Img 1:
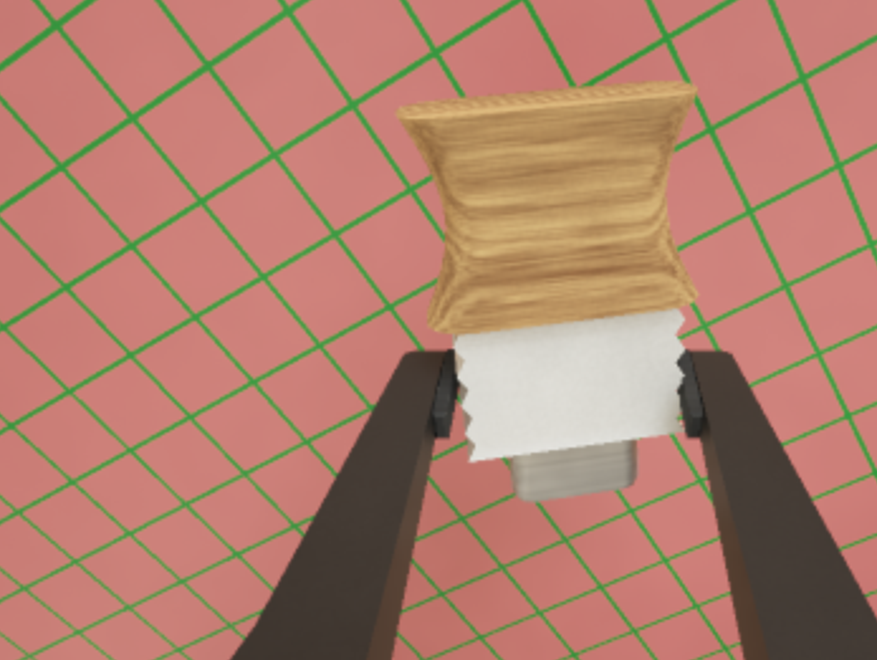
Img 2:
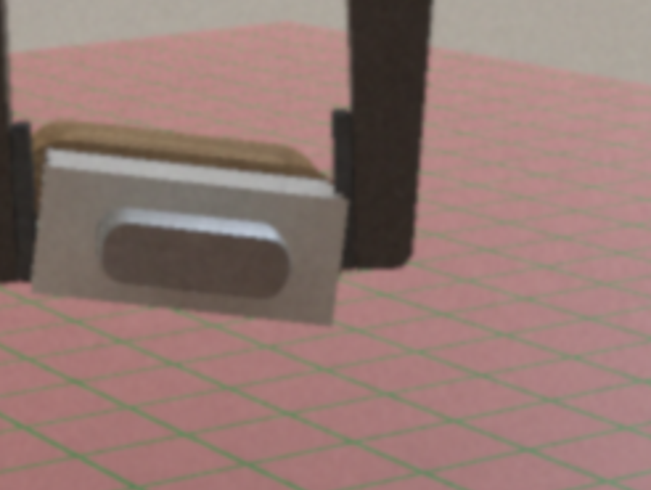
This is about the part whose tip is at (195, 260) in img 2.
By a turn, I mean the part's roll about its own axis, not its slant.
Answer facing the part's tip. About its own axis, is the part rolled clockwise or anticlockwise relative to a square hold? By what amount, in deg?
Clockwise, 9.1°

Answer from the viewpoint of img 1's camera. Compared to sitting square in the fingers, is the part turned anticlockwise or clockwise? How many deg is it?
Anticlockwise, 9.1°

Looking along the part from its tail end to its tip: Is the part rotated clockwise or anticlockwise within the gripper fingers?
Anticlockwise
